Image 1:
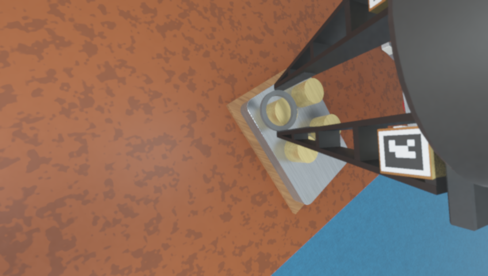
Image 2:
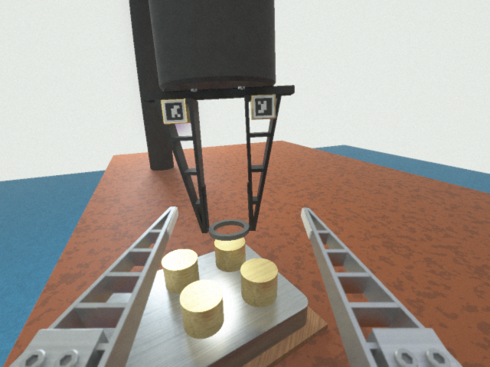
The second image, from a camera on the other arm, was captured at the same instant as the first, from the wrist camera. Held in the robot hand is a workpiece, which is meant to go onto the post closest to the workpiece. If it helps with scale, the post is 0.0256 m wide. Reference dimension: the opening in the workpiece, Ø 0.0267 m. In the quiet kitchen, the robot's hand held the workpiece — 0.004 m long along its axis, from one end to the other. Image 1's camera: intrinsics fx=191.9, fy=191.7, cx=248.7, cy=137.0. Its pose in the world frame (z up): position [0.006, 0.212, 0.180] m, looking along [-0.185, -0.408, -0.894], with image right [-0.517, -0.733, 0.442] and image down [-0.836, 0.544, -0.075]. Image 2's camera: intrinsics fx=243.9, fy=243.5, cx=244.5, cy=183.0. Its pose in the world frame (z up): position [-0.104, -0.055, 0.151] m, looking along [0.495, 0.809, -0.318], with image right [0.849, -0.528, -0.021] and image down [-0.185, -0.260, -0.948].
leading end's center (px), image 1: [277, 111]
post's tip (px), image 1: [286, 111]
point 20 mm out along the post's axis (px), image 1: [301, 106]
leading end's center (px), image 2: [229, 231]
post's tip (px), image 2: [229, 241]
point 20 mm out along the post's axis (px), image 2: [228, 220]
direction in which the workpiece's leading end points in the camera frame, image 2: [0.05, 0.97, 0.25]
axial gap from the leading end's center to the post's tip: 2.7 mm
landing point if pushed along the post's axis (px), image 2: [229, 234]
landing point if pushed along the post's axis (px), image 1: [275, 111]
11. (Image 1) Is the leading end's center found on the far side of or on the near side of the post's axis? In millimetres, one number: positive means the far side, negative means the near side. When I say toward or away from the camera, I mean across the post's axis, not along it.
-11.7
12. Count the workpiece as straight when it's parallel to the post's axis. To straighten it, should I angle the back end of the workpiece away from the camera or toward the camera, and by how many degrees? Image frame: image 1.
Away from the camera, 5 degrees
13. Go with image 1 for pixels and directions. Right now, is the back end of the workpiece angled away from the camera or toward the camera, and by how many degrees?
Toward the camera, 5 degrees
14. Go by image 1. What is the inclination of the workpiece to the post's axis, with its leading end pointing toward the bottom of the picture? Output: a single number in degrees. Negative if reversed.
0
